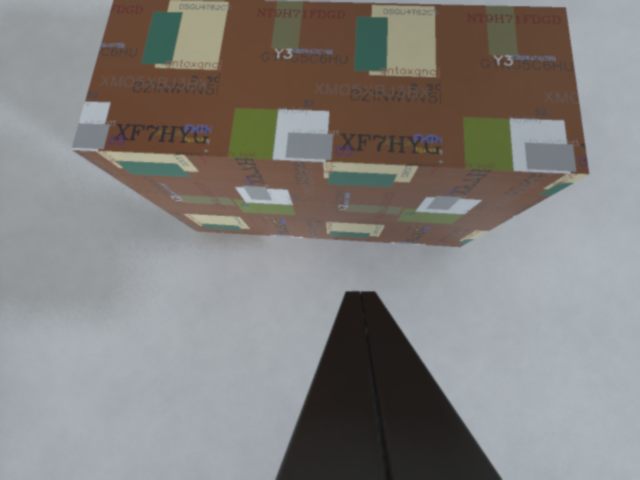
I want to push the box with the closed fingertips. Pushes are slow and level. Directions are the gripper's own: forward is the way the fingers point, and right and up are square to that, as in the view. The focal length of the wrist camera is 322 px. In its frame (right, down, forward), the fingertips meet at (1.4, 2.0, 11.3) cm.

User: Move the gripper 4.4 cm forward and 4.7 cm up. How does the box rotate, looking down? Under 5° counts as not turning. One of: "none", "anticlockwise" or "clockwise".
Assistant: anticlockwise

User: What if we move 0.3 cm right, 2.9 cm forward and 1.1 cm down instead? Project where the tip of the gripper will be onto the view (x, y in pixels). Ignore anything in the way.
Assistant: (359, 274)
